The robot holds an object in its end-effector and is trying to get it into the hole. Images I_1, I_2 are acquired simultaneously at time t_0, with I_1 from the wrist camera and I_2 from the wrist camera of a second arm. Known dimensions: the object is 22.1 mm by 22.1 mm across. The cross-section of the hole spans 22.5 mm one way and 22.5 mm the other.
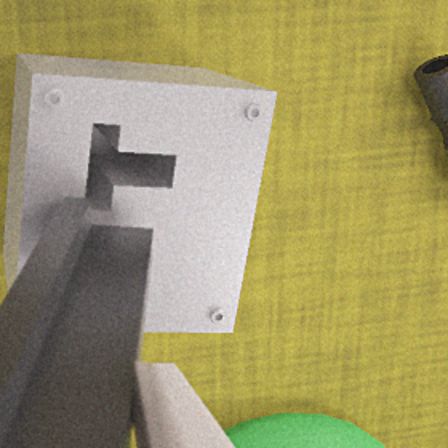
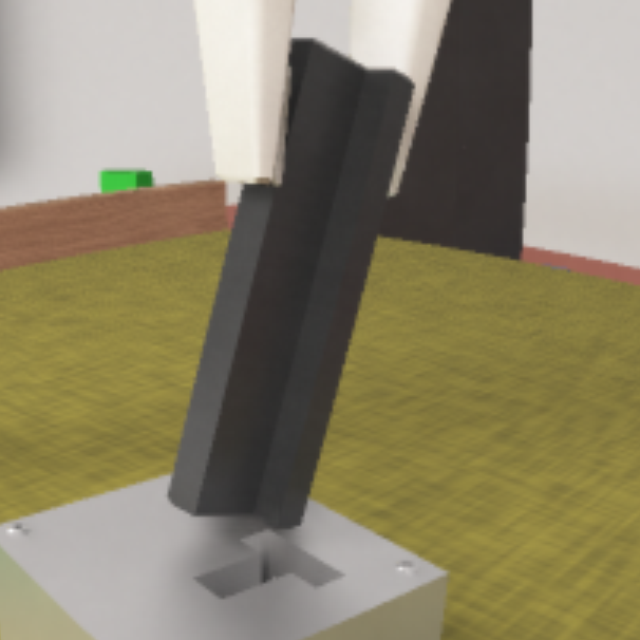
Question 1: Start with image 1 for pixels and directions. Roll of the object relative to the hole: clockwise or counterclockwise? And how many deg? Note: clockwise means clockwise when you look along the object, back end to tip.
5 deg counterclockwise
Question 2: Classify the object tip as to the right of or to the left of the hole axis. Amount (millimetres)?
6.2 mm left
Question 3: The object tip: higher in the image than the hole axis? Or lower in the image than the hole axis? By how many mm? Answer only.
17.2 mm lower
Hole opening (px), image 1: (131, 169)
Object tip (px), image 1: (109, 239)
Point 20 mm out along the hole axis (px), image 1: (154, 194)
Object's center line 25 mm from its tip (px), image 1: (95, 282)
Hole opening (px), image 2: (258, 569)
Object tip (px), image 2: (222, 511)
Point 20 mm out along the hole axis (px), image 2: (258, 467)
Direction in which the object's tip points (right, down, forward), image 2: [-0.24, 0.94, 0.25]
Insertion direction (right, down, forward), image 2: [0.02, 0.89, 0.45]
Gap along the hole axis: 3.4 mm
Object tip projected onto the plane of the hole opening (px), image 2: (222, 526)
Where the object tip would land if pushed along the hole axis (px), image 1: (106, 234)
